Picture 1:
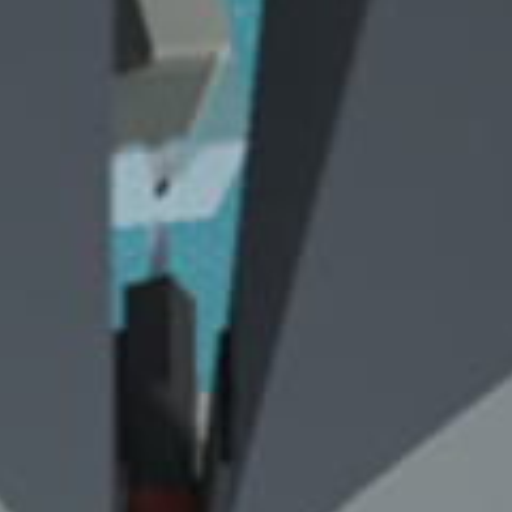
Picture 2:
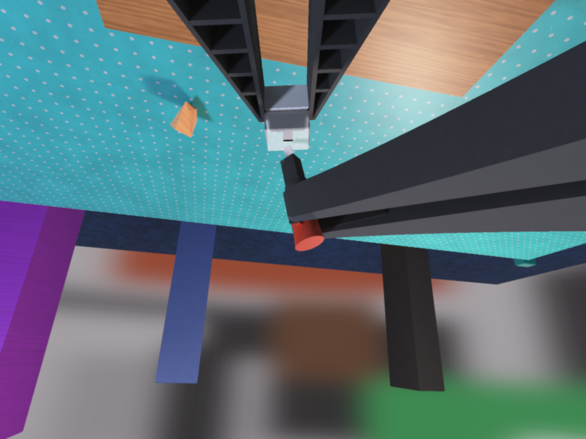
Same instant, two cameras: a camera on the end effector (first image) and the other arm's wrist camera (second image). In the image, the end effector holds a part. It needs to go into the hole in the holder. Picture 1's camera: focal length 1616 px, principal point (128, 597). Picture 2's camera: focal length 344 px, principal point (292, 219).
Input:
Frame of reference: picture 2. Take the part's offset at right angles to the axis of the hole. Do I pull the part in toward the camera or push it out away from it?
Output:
Push it out away from the camera, 1.0 mm.
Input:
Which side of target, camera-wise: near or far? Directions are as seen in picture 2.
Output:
Near.
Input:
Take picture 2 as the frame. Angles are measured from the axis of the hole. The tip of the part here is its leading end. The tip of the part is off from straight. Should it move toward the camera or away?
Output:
toward
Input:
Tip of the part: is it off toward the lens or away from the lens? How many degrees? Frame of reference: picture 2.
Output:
Away from the lens, 11°
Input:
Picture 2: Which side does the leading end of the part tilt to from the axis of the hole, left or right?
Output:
Left
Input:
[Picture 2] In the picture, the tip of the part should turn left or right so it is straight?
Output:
right
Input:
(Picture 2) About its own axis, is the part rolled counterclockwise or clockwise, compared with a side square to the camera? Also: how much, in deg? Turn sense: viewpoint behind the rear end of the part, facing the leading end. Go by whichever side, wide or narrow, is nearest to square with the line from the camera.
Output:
Hard to tell from this view: somewhere between 6° clockwise and 39° counterclockwise. A closer look or another angle would help.
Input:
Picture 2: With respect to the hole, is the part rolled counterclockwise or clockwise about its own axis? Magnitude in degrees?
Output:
Can't tell exactly from this view: somewhere between 23° counterclockwise and 53° counterclockwise. A closer look or another angle would help.
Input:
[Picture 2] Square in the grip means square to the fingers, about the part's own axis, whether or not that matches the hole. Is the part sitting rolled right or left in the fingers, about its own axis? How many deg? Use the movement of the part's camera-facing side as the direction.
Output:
Unclear from this view: somewhere between 31° left and 1° left. A closer look or another angle would help.
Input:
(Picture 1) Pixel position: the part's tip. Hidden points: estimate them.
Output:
(158, 225)
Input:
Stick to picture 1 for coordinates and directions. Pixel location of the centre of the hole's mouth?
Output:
(162, 188)
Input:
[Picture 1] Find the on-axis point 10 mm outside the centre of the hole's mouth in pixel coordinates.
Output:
(179, 279)
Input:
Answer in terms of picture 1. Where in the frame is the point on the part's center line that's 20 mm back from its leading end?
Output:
(160, 402)
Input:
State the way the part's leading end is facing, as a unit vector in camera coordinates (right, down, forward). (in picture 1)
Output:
[0.00, -0.95, 0.33]
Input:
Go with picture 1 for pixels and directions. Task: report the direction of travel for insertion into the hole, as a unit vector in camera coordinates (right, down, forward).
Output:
[-0.18, -0.97, 0.17]
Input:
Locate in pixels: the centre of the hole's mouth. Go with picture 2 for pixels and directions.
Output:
(288, 140)
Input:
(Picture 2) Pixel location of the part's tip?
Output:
(287, 146)
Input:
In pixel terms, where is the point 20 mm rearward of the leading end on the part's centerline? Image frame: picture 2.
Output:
(295, 184)
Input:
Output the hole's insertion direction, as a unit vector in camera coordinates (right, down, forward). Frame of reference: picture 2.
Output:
[-0.04, -0.92, 0.38]
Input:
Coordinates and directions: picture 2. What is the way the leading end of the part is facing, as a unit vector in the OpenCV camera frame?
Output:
[-0.17, -0.82, 0.55]
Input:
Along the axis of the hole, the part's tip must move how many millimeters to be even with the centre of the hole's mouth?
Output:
3.8 mm
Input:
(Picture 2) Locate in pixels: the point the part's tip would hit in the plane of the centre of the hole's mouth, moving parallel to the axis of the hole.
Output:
(286, 139)
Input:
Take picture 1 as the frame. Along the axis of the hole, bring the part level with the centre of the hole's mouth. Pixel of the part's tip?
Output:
(151, 191)
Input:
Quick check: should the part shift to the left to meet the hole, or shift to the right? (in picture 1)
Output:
It should shift to the right.
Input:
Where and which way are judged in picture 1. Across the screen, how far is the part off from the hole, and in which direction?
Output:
1.1 mm to the left
